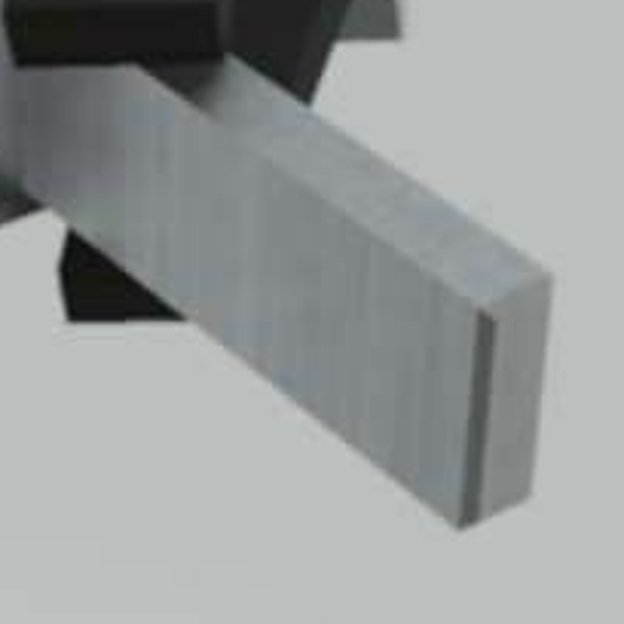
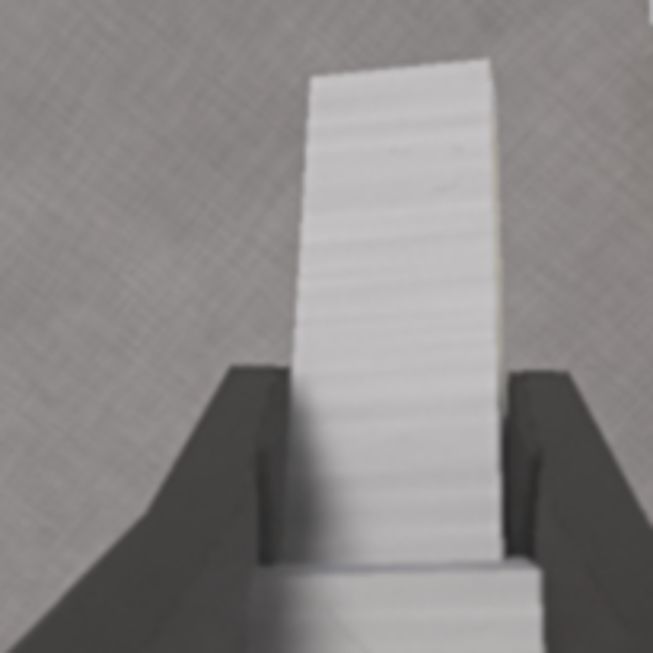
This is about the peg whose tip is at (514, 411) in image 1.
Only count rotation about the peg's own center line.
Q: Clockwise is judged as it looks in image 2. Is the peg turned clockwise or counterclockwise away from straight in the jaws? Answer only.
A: counterclockwise
